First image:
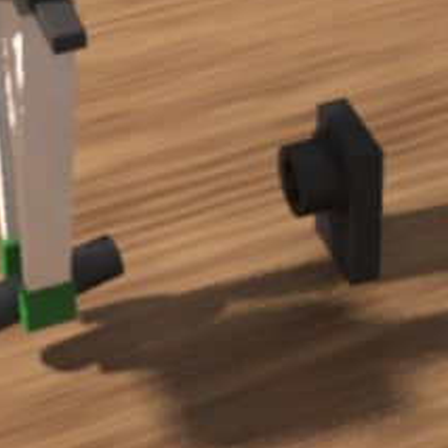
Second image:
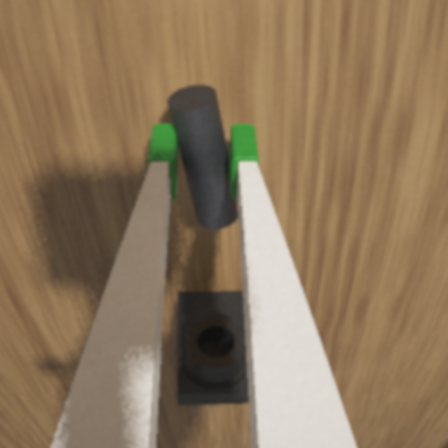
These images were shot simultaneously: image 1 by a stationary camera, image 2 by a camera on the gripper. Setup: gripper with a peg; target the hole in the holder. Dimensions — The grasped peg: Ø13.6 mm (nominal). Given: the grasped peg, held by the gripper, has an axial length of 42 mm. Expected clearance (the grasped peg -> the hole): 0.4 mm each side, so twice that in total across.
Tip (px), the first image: (113, 254)
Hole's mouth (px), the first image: (290, 181)
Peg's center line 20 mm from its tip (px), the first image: (52, 282)
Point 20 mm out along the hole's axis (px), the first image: (229, 197)
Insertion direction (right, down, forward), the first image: [0.90, -0.18, 0.39]
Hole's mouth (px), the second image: (216, 341)
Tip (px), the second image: (218, 214)
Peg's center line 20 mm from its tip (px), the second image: (206, 163)
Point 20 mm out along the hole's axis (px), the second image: (217, 311)
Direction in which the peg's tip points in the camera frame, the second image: [0.18, 0.81, 0.55]
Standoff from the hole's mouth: 57.0 mm
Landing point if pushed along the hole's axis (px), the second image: (215, 318)
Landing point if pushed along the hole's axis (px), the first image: (290, 208)
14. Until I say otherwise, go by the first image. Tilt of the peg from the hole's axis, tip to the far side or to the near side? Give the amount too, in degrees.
6 degrees to the far side
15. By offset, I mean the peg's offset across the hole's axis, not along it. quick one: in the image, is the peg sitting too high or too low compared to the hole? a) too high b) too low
b
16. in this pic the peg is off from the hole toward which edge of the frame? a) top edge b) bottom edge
b
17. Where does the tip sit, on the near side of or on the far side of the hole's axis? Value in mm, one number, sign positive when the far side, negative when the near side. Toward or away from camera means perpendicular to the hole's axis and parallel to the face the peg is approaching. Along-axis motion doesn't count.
7.1
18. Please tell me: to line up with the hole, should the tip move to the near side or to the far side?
Near side
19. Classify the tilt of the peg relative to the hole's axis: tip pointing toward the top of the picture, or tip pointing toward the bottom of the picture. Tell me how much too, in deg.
9 degrees up
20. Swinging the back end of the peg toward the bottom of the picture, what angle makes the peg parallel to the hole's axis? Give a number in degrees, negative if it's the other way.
-9
